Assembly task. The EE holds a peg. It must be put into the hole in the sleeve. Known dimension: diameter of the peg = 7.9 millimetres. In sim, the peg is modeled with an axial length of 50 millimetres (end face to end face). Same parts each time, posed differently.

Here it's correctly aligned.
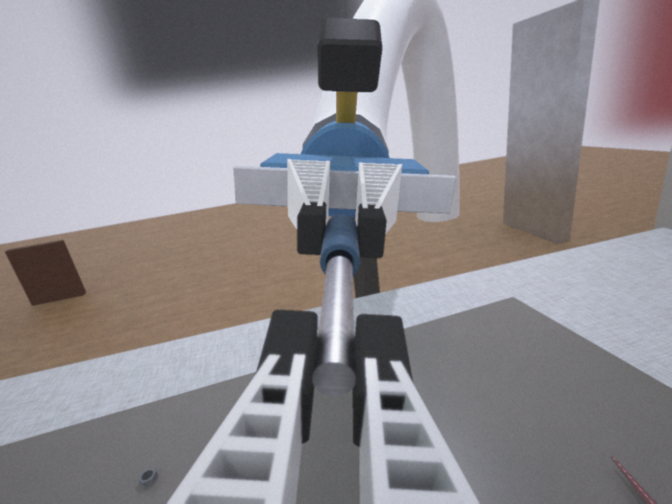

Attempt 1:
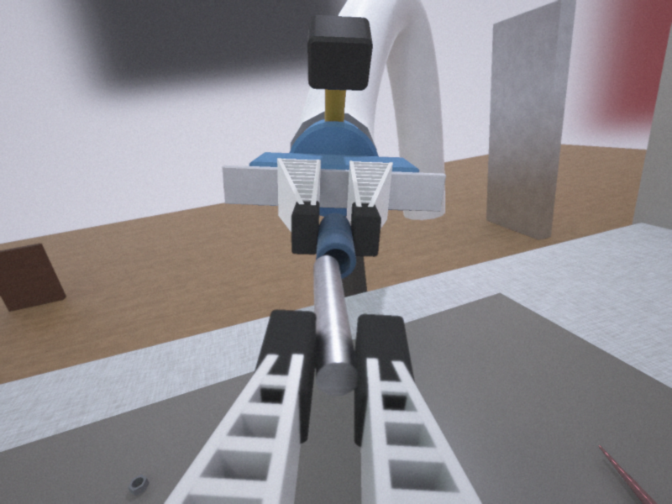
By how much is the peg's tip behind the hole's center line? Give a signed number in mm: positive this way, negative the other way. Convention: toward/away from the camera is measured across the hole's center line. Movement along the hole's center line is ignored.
0
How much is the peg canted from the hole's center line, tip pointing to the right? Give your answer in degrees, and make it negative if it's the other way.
-3
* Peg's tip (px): [326, 267]
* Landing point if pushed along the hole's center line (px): [326, 263]
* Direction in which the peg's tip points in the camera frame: [-0.06, -0.39, 0.92]
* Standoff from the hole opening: 3 mm

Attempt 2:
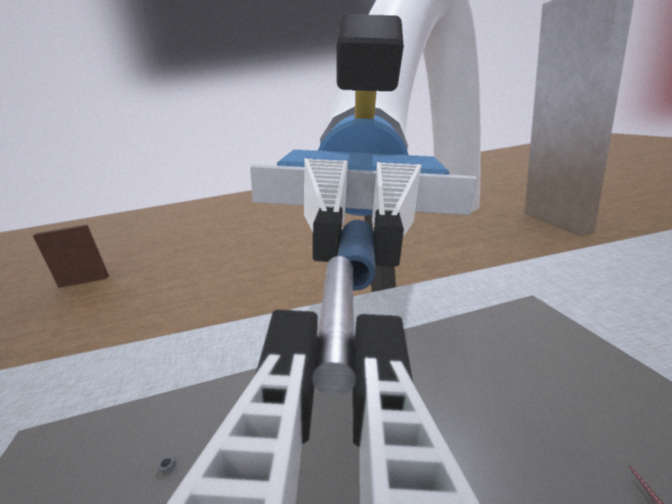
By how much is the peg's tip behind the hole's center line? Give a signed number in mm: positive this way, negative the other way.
-2
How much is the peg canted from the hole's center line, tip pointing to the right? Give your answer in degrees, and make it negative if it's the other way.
-3
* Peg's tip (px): [339, 268]
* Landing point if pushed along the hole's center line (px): [339, 265]
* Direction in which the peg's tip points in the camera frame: [0.03, -0.39, 0.92]
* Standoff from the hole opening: 2 mm
